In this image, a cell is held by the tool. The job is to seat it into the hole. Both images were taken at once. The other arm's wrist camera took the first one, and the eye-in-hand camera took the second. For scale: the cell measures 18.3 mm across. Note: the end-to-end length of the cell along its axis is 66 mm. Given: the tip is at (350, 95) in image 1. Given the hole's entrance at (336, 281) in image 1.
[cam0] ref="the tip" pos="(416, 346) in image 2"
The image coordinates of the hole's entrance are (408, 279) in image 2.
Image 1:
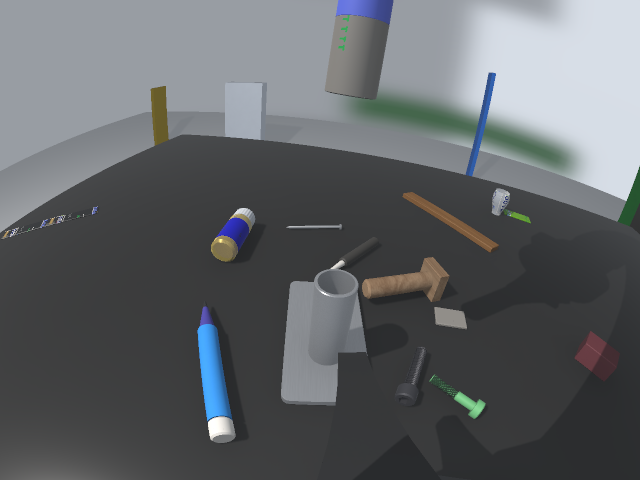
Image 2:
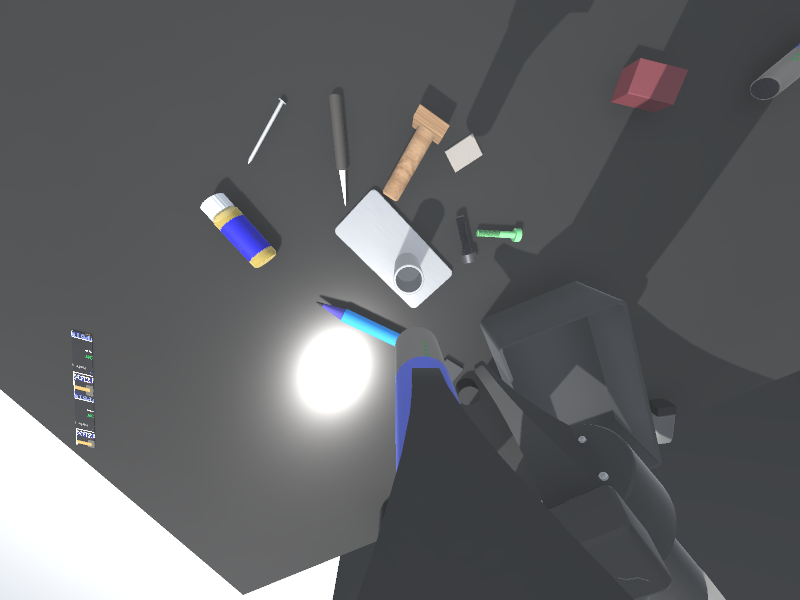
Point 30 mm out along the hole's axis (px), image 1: (344, 229)
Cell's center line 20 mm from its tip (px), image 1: (359, 40)
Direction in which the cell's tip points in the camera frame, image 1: [-0.14, 0.84, 0.53]
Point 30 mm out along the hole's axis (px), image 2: (410, 291)
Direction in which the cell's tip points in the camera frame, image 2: [-0.02, -0.26, 0.96]
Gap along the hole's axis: 88 mm
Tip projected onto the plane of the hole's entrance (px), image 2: (409, 290)
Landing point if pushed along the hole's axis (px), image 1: (327, 289)
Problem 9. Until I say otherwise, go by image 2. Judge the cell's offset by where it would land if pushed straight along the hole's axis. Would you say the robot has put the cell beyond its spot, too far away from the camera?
Yes
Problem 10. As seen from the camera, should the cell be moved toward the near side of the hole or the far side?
near
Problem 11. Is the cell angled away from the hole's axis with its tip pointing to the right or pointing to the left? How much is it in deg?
2 deg left
